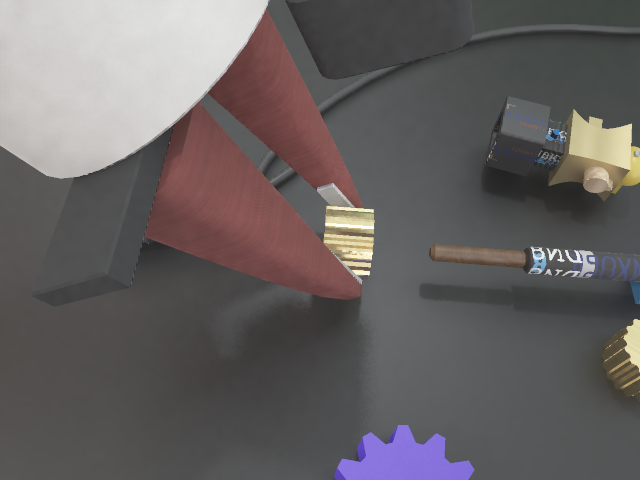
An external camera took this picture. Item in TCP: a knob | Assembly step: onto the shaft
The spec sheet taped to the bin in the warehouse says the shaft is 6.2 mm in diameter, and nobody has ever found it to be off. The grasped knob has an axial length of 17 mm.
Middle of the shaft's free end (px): (430, 252)
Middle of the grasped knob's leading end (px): (369, 244)
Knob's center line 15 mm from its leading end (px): (328, 240)
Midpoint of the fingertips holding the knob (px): (355, 251)
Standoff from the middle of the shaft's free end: 22.2 mm
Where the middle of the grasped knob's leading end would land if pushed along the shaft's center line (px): (431, 248)
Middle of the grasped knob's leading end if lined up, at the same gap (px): (369, 247)
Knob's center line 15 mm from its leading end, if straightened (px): (328, 240)
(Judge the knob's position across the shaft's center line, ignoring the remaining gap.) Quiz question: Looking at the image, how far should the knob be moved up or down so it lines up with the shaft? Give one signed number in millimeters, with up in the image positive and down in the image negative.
-1.3 mm
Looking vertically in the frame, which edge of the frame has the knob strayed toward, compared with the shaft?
The top edge
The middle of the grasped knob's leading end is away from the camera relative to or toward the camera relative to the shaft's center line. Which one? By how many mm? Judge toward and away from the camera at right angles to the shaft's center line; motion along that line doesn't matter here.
Toward, 1.9 mm
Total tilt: 0°
